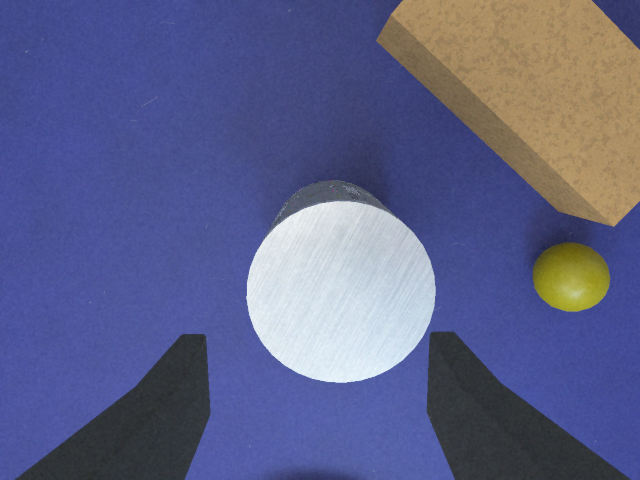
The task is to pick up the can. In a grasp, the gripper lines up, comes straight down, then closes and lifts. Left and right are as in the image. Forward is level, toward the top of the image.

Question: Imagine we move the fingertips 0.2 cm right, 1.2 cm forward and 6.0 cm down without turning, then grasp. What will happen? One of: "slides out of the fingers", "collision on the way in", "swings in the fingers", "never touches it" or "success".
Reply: never touches it

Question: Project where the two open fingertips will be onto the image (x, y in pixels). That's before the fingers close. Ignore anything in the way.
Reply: [246, 274] and [398, 272]

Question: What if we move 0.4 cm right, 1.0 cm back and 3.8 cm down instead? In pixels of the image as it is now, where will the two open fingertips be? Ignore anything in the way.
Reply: [245, 349] and [413, 347]

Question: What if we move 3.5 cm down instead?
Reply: [231, 327] and [404, 325]

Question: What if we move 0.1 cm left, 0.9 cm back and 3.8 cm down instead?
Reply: [229, 349] and [397, 347]

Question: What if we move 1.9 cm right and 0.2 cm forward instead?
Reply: [280, 370] and [500, 368]
